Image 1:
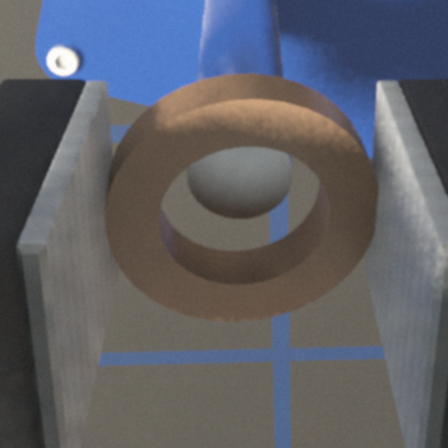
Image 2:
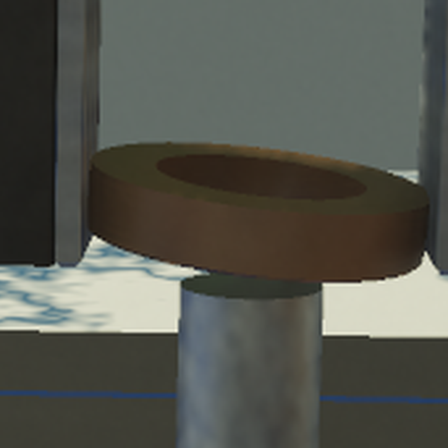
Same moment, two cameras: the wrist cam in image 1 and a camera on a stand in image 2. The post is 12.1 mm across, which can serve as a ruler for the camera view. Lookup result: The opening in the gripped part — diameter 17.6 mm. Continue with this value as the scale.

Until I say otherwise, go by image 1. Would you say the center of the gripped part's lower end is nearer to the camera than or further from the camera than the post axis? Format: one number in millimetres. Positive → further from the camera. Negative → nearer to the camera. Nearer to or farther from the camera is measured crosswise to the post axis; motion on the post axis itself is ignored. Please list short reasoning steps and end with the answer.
Image 1: leading end at (239, 187), post at (239, 175)
Image 2: leading end at (252, 241), post at (251, 285)
Let g be the gap along the axis, d the offset away from image 1's camera, and s the offset to the right in image 1
s ≈ 0.0 mm
In image 1 it looks 1.2 mm out along the axis: 0.55 g + 0.84 d = 1.2
In image 2 it looks 3.6 mm out along the axis: 0.98 g - 0.2 d = 3.6
Solving: g = 3.5 mm, d = -0.9 mm
So: -0.9
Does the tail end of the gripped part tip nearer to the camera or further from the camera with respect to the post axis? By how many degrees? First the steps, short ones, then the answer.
Leading end at (239, 187)
10 mm back along its center line: (249, 246)
If it were straight, that would be at (239, 244)
The difference has a component of 2.2 px further from the camera
At about 8.2 px/mm, that's 2.2 / 8.2 = 0.3 mm
Its tail end leans asin(0.3 / 10) = 2° that way, so its leading end points nearer to the camera
So: 2° further
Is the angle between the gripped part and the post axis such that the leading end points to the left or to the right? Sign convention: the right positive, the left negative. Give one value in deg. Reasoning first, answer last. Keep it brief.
Leading end at (239, 187)
10 mm back along its center line: (249, 246)
If it were straight, that would be at (239, 244)
The difference has a component of 9.8 px to the right
At about 10.21 px/mm, that's 9.8 / 10.21 = 1.0 mm
Its tail end leans asin(1.0 / 10) = 6° that way, so its leading end points to the left
So: -6
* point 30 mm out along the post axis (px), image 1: (238, 381)
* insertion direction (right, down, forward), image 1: [0.00, -0.44, 0.90]
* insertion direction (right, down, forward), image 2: [0.00, 0.97, 0.25]
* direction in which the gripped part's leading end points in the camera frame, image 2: [-0.09, 0.95, 0.29]
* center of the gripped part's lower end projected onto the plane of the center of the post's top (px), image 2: (251, 283)
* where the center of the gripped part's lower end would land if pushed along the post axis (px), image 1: (239, 169)
